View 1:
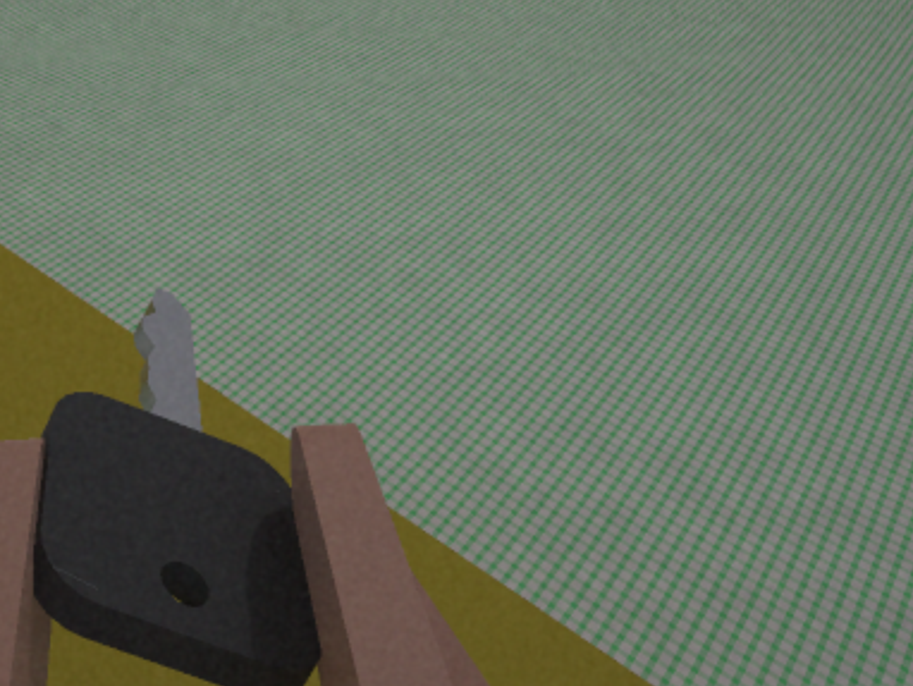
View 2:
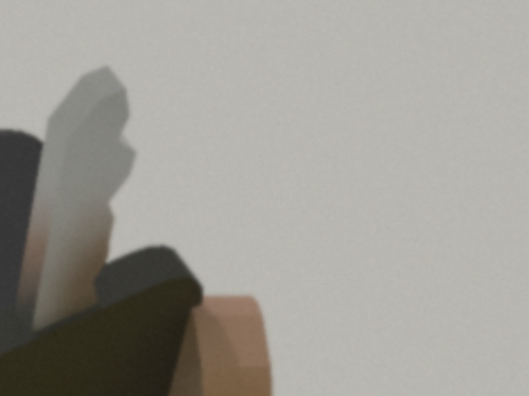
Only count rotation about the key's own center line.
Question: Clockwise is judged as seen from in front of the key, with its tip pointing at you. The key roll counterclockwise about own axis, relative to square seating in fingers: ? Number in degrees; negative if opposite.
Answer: 27

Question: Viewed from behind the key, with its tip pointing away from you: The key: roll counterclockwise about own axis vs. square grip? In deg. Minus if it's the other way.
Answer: -27

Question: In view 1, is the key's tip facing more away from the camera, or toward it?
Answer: Away

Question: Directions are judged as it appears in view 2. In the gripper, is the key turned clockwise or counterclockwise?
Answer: Counterclockwise

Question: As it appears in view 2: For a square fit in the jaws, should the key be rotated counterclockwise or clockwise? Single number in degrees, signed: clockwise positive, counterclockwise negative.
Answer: 27
